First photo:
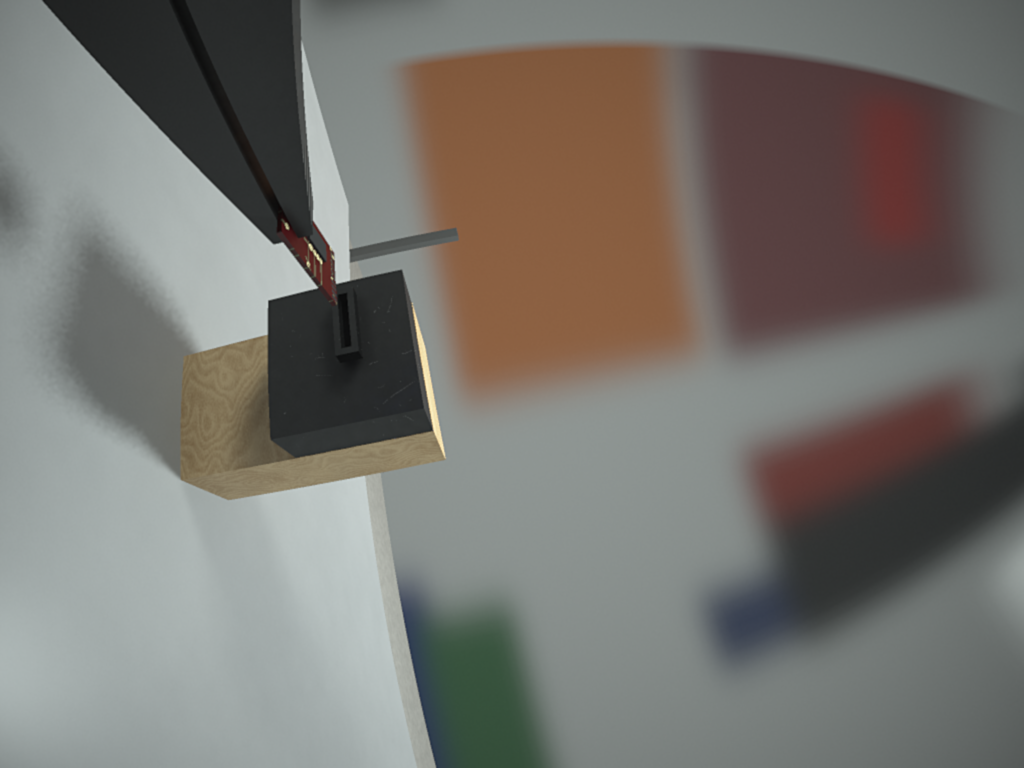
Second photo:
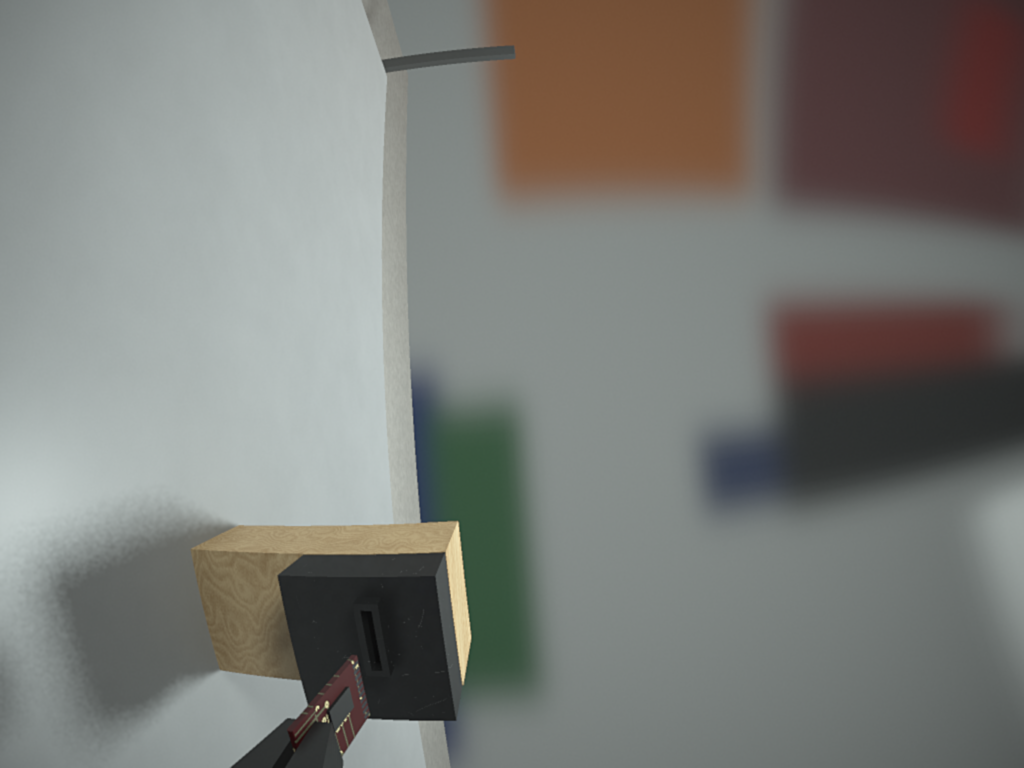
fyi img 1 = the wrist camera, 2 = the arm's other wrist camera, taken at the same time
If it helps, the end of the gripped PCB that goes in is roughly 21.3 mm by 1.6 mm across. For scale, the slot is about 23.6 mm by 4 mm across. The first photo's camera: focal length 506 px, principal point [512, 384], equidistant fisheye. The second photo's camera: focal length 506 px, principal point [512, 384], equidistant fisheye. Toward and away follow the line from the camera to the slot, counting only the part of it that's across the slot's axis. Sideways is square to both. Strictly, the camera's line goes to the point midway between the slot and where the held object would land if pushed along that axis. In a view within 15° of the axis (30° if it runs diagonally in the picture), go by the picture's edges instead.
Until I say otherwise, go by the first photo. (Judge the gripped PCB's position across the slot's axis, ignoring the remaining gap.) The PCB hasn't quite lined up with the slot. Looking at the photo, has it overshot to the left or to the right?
It has overshot to the right.
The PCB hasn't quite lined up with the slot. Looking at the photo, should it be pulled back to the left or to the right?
It should be pulled back to the left.
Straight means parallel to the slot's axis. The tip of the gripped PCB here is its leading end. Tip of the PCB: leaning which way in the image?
Right
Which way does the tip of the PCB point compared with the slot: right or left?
Right
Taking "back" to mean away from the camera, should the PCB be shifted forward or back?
back
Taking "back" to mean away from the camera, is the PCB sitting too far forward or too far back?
too far forward
